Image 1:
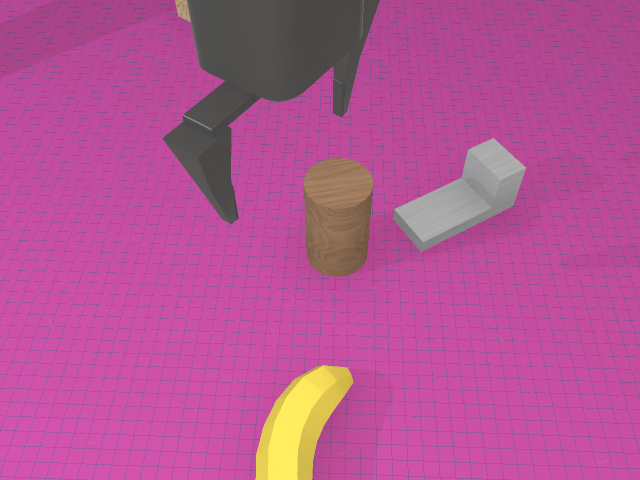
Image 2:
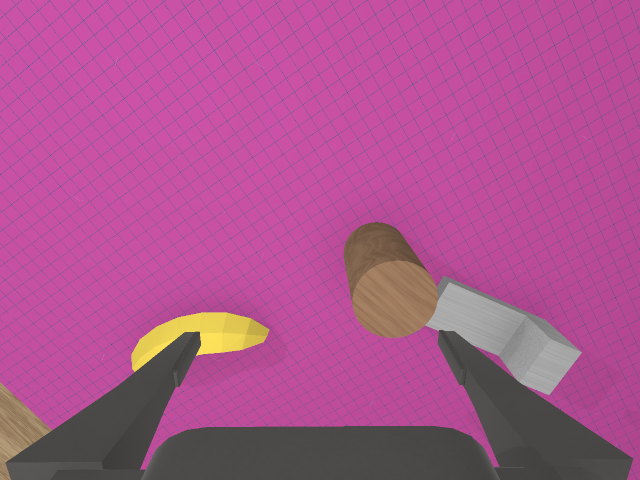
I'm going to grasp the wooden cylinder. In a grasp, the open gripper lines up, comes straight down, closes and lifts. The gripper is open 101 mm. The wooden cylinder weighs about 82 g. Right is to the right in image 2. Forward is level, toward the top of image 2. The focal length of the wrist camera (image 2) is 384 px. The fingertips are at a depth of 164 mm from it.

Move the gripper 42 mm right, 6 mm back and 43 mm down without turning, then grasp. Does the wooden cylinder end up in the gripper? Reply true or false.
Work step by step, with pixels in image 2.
Open fingertips: (303, 303) and (491, 302)
Their height above the table: 84 mm
Way in: clear.
Between the pads: nothing. They close 6 mm short of it.
Answer: false

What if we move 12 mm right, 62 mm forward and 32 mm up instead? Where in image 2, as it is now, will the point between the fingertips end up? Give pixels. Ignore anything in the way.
(360, 213)

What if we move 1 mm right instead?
(320, 337)
